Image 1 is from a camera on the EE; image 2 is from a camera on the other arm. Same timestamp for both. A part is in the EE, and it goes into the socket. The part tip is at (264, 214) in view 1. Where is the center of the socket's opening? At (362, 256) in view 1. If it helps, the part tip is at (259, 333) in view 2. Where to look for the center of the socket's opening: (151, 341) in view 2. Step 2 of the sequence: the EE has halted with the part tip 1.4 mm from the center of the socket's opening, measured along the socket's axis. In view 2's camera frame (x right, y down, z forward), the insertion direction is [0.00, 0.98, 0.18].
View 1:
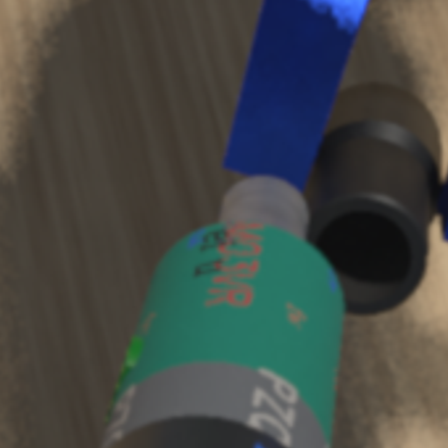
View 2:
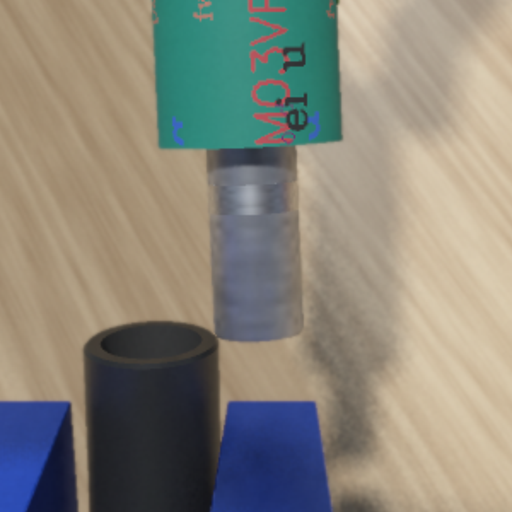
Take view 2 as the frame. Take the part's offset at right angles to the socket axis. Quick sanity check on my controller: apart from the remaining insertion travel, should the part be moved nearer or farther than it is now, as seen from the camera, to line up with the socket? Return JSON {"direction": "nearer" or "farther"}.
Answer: {"direction": "farther"}
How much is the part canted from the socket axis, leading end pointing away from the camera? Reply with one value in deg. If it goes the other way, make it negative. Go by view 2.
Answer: -8
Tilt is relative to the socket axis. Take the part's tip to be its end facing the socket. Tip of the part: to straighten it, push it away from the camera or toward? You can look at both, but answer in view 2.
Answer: Away
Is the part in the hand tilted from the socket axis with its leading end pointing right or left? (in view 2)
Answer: right
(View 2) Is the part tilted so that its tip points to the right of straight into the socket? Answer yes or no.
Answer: yes
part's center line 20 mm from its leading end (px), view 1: (245, 311)
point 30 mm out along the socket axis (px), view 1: (349, 374)
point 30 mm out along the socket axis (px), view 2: (143, 53)
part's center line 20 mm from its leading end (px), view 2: (250, 138)
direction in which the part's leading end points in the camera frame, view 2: [0.04, 1.00, 0.05]
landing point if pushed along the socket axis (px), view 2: (259, 346)
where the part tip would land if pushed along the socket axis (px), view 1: (265, 209)
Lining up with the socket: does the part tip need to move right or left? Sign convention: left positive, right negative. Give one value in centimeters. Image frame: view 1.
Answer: -1.1
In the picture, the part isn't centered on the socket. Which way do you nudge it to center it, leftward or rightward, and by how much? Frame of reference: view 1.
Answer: Rightward, 11 mm
